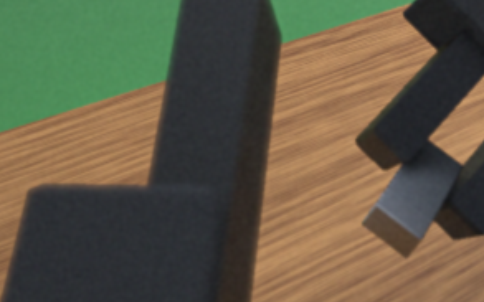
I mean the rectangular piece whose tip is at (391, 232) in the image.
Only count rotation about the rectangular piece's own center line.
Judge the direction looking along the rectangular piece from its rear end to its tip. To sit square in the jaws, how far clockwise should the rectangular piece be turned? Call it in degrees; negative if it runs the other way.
-9
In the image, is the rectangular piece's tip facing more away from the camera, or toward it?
toward
